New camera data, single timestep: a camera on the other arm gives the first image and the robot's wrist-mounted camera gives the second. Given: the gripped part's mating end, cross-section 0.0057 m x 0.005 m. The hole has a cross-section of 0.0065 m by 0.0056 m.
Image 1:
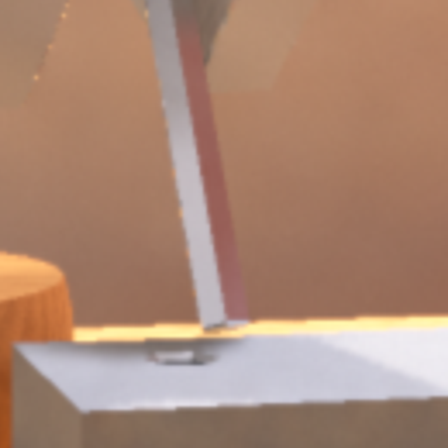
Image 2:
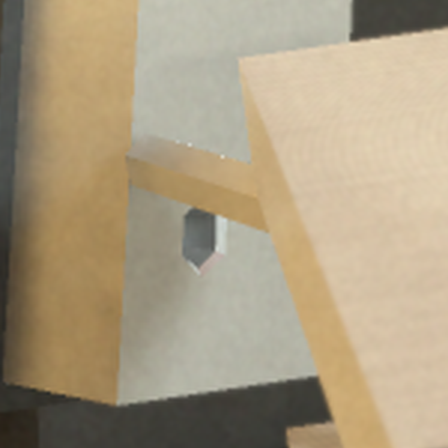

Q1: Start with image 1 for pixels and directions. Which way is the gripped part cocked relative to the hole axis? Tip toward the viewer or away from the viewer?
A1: toward

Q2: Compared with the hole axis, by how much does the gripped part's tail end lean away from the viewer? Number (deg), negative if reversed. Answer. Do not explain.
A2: 19

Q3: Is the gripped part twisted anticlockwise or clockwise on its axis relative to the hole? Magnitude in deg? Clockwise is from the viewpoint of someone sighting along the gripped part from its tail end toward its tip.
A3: 19 degrees anticlockwise

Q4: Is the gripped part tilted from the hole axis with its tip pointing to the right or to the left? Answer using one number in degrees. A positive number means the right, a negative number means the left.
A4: 10

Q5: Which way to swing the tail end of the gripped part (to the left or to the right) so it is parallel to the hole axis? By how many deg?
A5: 10 degrees right

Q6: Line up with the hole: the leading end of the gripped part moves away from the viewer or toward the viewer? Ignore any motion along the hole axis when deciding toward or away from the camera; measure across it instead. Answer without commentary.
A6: toward

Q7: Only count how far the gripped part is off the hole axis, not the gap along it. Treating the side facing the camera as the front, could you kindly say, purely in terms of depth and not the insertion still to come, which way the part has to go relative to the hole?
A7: Toward the front

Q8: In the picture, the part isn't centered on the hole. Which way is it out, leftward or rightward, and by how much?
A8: Rightward, 4 mm

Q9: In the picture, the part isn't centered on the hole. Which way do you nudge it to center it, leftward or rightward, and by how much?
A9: Leftward, 4 mm
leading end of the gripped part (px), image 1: x=226, y=329
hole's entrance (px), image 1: x=182, y=358
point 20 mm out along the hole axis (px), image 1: x=182, y=159
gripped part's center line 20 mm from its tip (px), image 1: x=193, y=144
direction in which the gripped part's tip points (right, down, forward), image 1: [0.16, 0.96, -0.23]
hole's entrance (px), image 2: x=204, y=235
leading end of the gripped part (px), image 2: x=148, y=161
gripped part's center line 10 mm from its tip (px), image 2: x=206, y=180
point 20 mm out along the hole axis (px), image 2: x=383, y=258
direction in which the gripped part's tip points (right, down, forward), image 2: [-0.46, -0.07, 0.89]
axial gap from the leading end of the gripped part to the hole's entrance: 1 mm
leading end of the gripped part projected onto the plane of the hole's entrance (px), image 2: x=140, y=160
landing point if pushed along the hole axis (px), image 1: x=226, y=338
